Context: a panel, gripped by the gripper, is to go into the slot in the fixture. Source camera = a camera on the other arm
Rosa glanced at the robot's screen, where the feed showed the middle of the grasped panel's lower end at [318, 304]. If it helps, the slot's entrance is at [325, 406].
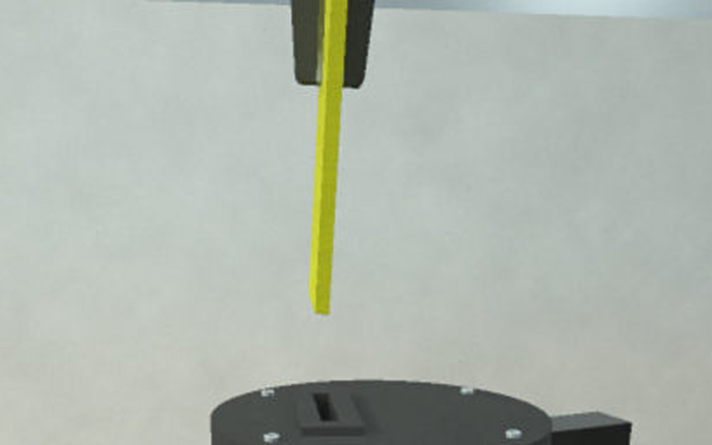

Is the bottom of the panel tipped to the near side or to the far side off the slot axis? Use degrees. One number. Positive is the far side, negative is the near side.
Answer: 2
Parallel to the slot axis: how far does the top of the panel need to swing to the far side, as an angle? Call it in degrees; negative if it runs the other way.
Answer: 2
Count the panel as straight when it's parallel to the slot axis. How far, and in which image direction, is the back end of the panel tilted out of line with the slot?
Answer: 3° to the right
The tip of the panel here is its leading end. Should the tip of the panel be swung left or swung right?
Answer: It should be swung right.
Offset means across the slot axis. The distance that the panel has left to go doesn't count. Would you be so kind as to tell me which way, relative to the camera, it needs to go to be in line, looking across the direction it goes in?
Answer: Toward the camera
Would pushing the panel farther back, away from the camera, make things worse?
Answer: Yes
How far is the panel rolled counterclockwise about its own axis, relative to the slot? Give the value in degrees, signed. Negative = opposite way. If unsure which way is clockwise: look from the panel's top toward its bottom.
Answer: -1
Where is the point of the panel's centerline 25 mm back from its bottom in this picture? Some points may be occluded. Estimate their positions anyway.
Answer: [322, 221]
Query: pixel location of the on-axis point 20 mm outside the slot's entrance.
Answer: [325, 343]
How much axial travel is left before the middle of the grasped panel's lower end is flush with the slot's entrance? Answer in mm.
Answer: 30.9 mm
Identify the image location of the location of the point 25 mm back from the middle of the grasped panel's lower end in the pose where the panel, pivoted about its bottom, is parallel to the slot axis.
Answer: [318, 221]
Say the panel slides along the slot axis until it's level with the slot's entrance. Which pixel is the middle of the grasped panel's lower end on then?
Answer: [318, 399]
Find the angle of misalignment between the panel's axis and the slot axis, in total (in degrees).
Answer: 4
